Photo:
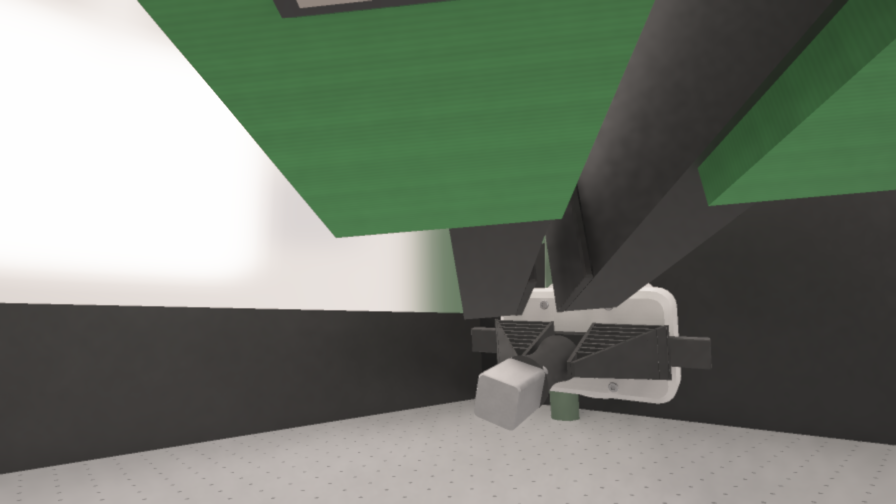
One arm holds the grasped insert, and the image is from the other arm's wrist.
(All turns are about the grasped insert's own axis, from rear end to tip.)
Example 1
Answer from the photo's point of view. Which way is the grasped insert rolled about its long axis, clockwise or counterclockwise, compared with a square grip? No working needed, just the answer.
clockwise
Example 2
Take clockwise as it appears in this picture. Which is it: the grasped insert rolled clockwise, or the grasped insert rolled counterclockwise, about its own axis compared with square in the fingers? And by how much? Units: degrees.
clockwise, 13.5°
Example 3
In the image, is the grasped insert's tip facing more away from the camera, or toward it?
toward
